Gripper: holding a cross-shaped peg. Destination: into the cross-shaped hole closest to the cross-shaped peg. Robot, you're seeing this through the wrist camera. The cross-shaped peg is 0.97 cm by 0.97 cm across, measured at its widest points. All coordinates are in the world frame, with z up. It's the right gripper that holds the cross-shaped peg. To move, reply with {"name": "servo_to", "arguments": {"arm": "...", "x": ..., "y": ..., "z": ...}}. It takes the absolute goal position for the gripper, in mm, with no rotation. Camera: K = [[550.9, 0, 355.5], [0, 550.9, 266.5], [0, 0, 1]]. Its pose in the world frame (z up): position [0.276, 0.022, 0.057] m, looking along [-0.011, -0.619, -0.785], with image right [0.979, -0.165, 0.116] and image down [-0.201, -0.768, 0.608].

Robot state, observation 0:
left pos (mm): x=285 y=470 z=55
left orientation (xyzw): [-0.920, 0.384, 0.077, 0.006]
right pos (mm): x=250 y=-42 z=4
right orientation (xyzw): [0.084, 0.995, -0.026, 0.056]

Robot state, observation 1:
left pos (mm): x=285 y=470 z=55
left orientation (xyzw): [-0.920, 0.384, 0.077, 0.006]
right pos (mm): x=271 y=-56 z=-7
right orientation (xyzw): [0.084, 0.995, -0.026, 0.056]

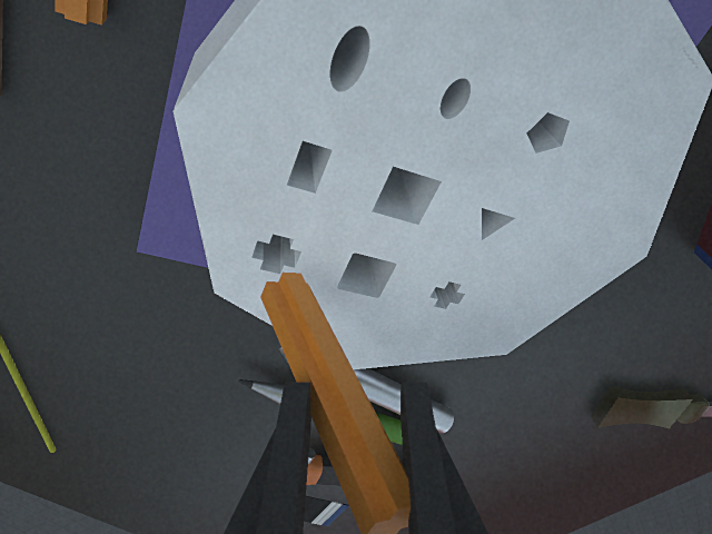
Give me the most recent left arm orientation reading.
[-0.920, 0.384, 0.077, 0.006]

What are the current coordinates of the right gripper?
x=271 y=-56 z=-7

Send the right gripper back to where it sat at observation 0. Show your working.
Now at x=271 y=-56 z=-7
Move by x=-21 y=14 z=11
x: 271 - 21 = 250
y: -56 + 14 = -42
z: -7 + 11 = 4
Final answer: {"name": "servo_to", "arguments": {"arm": "right", "x": 250, "y": -42, "z": 4}}

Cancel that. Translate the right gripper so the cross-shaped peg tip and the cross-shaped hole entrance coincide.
{"name": "servo_to", "arguments": {"arm": "right", "x": 270, "y": -53, "z": -16}}
